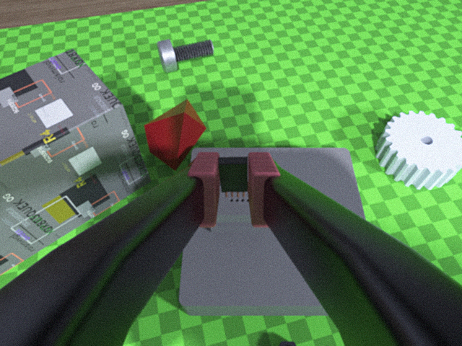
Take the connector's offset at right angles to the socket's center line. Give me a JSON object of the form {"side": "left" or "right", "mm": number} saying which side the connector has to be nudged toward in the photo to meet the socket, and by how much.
{"side": "right", "mm": 2.1}
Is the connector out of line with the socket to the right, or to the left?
left
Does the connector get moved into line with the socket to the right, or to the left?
right
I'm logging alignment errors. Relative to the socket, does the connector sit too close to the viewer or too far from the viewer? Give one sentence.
It sits too close to the viewer.
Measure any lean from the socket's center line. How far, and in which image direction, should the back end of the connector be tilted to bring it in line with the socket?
2° to the right
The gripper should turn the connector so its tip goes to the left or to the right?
So the tip goes to the left.
